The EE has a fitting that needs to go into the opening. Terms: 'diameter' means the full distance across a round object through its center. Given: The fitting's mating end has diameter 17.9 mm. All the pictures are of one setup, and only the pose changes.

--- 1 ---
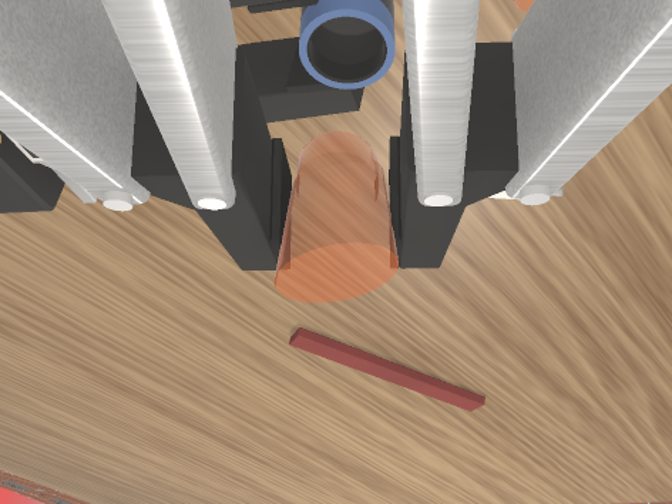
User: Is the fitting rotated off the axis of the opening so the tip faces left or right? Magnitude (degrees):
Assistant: 0 degrees
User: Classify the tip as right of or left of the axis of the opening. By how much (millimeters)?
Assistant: left, 1.5 mm
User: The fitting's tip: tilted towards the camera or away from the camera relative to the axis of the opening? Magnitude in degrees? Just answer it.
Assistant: away, 16 degrees
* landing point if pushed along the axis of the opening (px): x=340, y=61
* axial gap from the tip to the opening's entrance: 33.5 mm

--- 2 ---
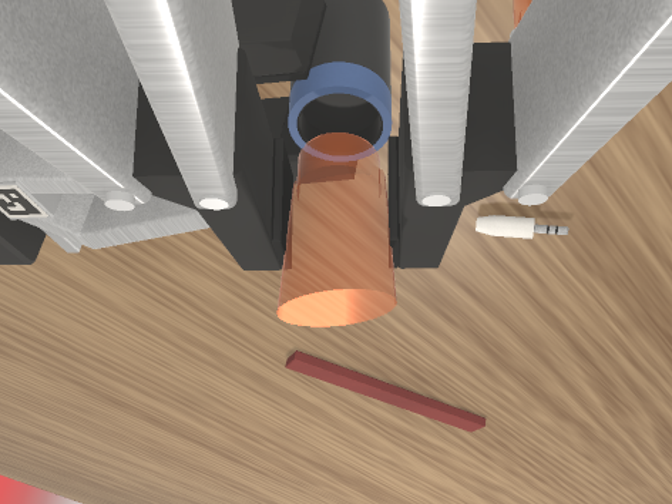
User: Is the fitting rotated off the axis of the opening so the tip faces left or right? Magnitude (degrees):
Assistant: 0 degrees
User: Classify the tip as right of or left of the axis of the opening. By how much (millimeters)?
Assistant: 0.0 mm
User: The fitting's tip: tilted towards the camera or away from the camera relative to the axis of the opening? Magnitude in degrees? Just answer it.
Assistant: 0 degrees
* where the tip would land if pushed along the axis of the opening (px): x=340, y=126
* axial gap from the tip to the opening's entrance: 9.8 mm

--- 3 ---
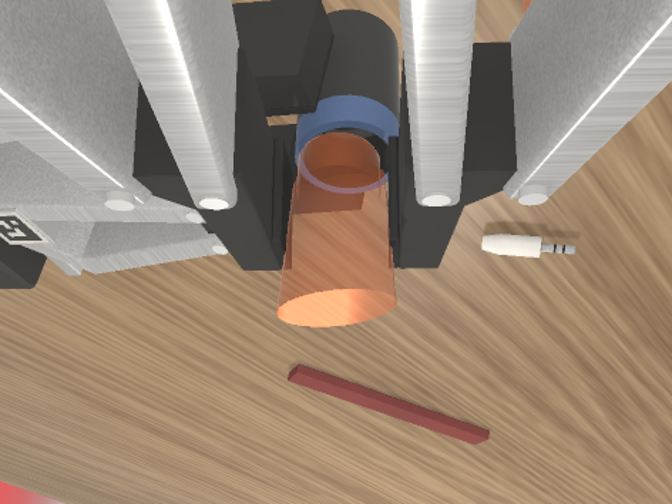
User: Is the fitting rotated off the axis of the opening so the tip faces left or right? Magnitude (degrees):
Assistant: 0 degrees
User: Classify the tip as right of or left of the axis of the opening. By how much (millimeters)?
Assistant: left, 1.9 mm
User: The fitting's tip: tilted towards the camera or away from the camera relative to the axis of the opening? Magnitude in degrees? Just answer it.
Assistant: 0 degrees
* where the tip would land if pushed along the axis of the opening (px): x=339, y=158
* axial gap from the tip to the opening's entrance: 0.6 mm

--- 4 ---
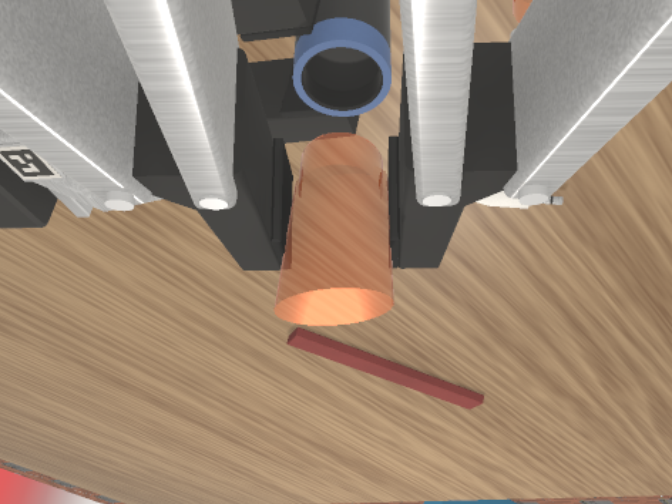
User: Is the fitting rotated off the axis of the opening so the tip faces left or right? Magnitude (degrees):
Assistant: right, 2 degrees
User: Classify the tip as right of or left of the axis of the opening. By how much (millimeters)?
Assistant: right, 0.4 mm
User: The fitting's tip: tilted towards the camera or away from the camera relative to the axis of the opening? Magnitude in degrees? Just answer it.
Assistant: away, 1 degree
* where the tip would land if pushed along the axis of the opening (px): x=343, y=74
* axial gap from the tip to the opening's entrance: 25.7 mm

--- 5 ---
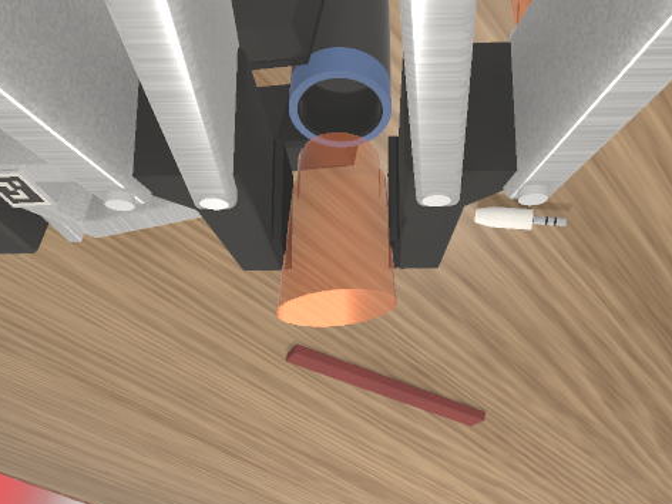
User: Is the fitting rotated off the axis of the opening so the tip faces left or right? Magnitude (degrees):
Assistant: 0 degrees
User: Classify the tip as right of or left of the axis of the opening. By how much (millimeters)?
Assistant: right, 0.1 mm
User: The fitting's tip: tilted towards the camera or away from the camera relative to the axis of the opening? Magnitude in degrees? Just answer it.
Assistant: 0 degrees
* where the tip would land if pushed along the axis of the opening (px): x=340, y=111
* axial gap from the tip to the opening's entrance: 14.3 mm

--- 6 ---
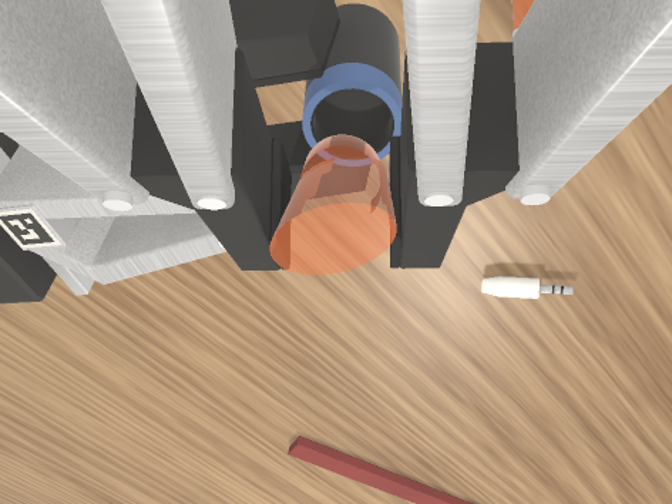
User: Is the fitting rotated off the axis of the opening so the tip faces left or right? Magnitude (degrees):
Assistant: right, 2 degrees
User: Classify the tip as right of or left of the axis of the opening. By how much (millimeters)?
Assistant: left, 1.8 mm
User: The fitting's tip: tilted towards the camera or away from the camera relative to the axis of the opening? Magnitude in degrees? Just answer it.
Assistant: away, 20 degrees
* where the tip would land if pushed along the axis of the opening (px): x=344, y=143
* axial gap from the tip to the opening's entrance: 10.7 mm

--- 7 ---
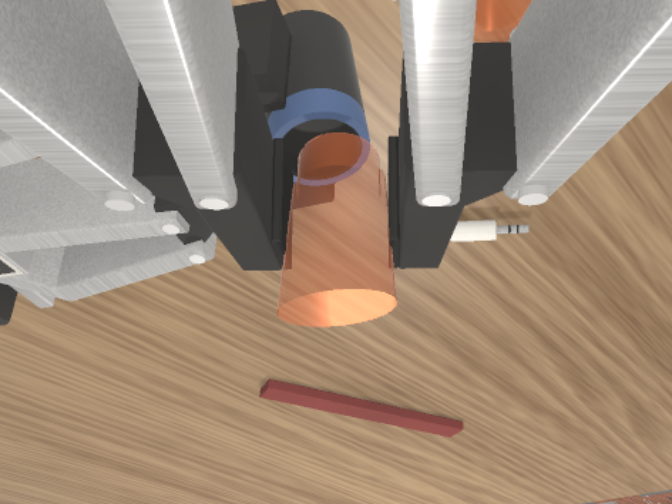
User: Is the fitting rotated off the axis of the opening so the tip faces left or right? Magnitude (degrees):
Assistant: right, 8 degrees
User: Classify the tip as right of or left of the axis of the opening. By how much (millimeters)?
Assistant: right, 3.9 mm
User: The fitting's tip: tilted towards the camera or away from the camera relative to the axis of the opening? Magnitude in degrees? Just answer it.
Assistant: towards, 1 degree
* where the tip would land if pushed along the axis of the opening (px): x=335, y=134
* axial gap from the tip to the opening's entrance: 7.6 mm

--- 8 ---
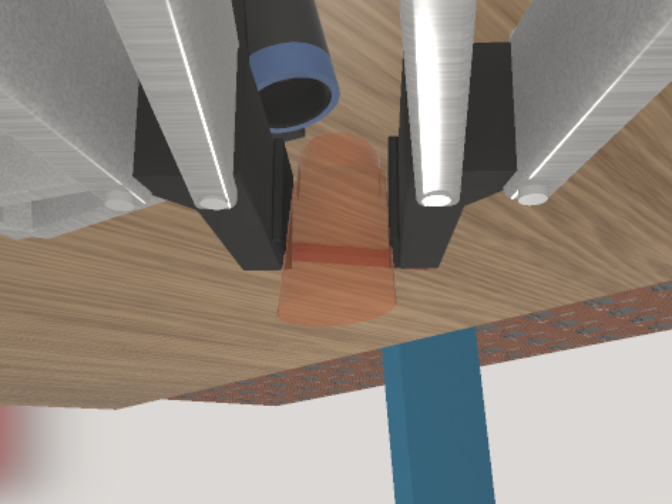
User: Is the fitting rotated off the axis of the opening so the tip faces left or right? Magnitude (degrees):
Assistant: right, 13 degrees
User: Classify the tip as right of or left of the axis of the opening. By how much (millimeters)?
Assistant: right, 7.4 mm
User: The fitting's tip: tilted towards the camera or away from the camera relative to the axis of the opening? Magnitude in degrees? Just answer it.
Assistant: away, 16 degrees
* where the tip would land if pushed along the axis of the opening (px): x=321, y=95
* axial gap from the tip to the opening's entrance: 16.1 mm
